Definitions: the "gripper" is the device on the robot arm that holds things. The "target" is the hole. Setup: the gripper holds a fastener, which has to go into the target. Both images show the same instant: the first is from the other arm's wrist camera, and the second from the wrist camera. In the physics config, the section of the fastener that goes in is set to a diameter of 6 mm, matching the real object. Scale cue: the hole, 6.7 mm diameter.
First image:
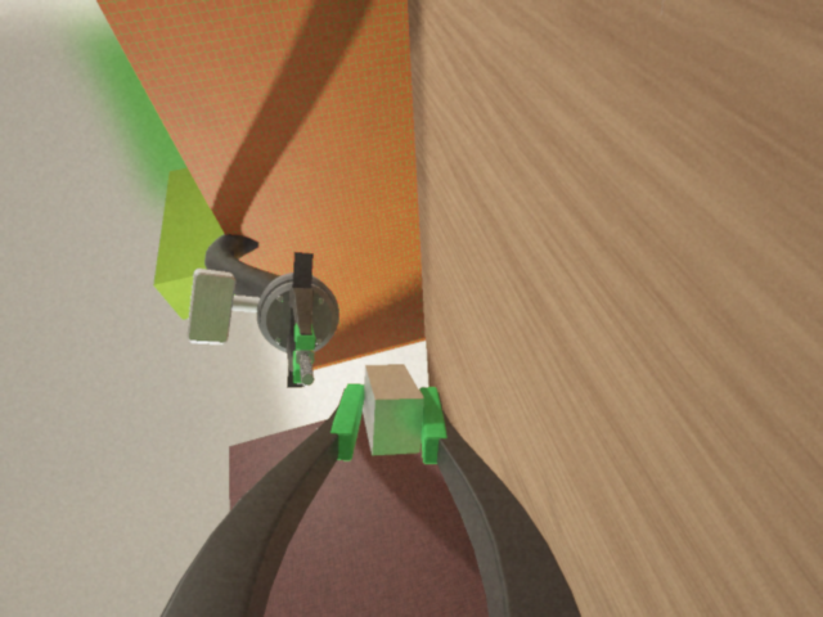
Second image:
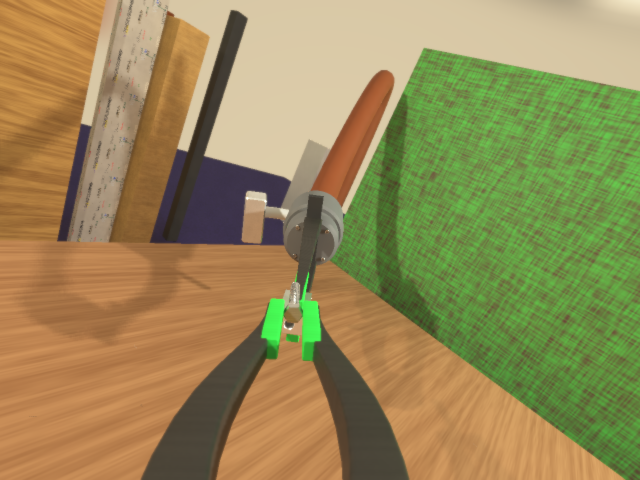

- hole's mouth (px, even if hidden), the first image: (384, 381)
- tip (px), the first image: (308, 380)
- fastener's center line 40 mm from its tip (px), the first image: (305, 357)
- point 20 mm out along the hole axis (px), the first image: (378, 366)
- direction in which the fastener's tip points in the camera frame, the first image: [0.29, 0.13, -0.95]
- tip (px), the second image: (295, 286)
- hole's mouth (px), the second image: (289, 324)
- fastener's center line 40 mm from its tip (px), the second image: (293, 311)
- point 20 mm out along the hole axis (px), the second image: (284, 340)
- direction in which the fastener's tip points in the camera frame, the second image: [-0.07, -0.20, 0.98]
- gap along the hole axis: 7.6 mm
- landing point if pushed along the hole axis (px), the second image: (296, 281)
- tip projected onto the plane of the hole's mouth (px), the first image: (307, 386)
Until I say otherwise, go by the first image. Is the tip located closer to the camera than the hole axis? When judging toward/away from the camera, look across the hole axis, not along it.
yes
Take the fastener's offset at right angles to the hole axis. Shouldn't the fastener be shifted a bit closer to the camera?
No
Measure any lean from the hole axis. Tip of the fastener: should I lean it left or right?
Left.
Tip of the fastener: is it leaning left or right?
Right.
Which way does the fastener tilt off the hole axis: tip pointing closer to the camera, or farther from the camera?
closer
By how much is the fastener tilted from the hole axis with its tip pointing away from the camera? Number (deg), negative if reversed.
-4
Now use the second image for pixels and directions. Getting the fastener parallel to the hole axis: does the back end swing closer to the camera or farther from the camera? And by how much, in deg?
farther, 4°
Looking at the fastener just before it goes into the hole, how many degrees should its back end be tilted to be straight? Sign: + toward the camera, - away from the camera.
-4°
